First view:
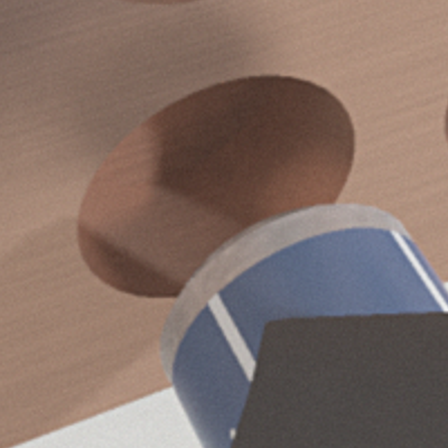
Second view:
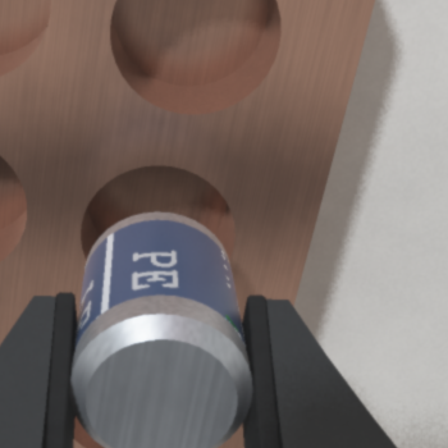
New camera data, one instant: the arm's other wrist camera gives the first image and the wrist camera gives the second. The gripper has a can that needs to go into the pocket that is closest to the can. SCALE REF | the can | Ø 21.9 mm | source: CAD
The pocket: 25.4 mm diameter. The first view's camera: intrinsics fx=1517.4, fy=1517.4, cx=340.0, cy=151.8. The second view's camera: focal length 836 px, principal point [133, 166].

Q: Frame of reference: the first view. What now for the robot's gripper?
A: It's lined up and straight, so slide it straight in.
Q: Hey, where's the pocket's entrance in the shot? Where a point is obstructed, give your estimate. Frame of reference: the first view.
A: [220, 192]
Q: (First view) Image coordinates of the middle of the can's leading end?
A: [278, 287]
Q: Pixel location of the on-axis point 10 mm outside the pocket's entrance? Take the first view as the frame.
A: [270, 276]
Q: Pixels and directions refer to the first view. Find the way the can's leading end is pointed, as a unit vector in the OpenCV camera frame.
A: [-0.44, -0.66, 0.61]
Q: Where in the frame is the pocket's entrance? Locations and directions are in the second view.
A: [157, 236]
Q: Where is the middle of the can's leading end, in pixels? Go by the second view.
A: [157, 271]
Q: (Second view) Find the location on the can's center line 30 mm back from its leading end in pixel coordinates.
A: [161, 399]
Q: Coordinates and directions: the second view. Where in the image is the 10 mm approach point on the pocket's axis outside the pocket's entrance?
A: [158, 267]
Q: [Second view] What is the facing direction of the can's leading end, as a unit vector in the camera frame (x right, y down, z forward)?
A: [0.01, -0.39, 0.92]
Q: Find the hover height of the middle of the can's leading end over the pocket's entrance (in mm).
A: 11.4 mm
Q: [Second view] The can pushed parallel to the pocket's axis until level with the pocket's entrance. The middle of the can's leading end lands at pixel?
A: [156, 236]
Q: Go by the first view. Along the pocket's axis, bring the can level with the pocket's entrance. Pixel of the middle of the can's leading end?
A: [221, 190]
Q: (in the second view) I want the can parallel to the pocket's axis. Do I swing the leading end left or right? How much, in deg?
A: 0 deg
